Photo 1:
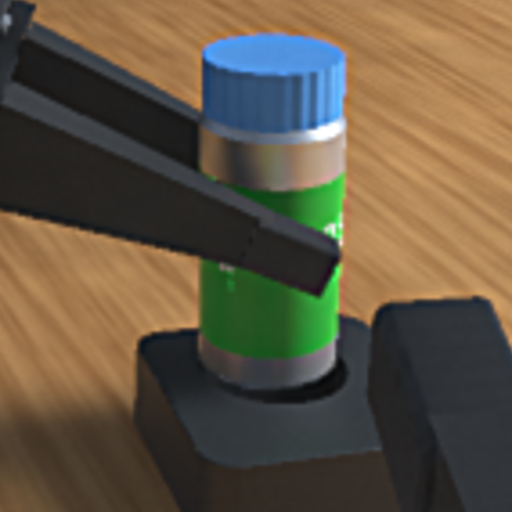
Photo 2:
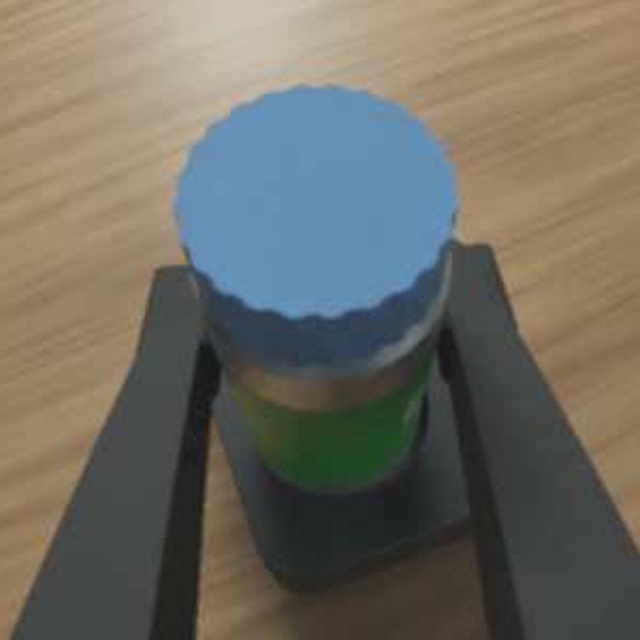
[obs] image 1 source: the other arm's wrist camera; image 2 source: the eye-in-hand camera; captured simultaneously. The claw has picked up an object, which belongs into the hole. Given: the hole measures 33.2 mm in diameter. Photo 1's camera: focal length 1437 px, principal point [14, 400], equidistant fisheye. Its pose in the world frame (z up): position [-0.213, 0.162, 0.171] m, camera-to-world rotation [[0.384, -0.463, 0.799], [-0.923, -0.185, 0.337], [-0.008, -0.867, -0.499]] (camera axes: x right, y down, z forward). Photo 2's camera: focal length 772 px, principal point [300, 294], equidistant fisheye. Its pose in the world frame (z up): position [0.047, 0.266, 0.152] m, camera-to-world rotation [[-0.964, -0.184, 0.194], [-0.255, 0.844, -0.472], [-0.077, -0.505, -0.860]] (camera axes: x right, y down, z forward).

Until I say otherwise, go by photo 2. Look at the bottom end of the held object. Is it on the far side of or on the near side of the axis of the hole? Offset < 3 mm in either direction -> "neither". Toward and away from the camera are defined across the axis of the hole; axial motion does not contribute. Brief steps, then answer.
Photo 2: leading end at [333, 416], hole at [339, 409]
Photo 1: leading end at [267, 360], hole at [274, 366]
Let g be the gap along the axis, d the offset away from photo 2's camera, and s the offset to the right in photo 2
s ≈ -1.2 mm
In photo 2 it looks -1.3 mm out along the axis: 0.37 g + 0.93 d + 0.01 s = -1.3
In photo 1 it looks 1.2 mm out along the axis: 0.88 g + 0.06 d - 0.47 s = 1.2
Solving: g = 0.8 mm, d = -1.7 mm
Answer: neither
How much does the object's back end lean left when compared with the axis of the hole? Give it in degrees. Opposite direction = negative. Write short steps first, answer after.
Leading end at [333, 416]
50 mm back along its center line: [322, 285]
If it were straight, that would be at [317, 269]
The difference has a component of 3.6 px right
At about 8.11 px/mm, that's 3.6 / 8.11 = 0.4 mm
Its back end leans asin(0.4 / 50) = 0° that way
Answer: 0
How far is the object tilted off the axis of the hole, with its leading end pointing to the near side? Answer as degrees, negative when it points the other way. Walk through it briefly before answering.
Leading end at [333, 416]
50 mm back along its center line: [322, 285]
If it were straight, that would be at [317, 269]
The difference has a component of 16.6 px to the near side
At about 6.89 px/mm, that's 16.6 / 6.89 = 2.4 mm
Its back end leans asin(2.4 / 50) = 3° that way, so its leading end points to the far side
Answer: -3
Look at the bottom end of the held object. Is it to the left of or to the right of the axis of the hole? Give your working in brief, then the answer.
Leading end at [333, 416], hole at [339, 409]
Gap along the axis ≈ 0.8 mm
Pushed straight in, it lands at [333, 418]
Its miss has a component of 6.6 px left
Scale that way ≈ 5.47 px/mm
Offset = 6.6 / 5.47 = 1.2 mm
Answer: left
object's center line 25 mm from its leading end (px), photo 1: [269, 258]
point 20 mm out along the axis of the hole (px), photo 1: [281, 285]
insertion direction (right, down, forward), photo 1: [0.01, 0.87, 0.50]
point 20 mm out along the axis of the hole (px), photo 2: [335, 362]
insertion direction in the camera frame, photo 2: [0.08, 0.50, 0.86]
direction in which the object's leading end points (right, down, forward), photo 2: [0.06, 0.46, 0.88]
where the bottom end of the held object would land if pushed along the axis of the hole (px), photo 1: [266, 364]
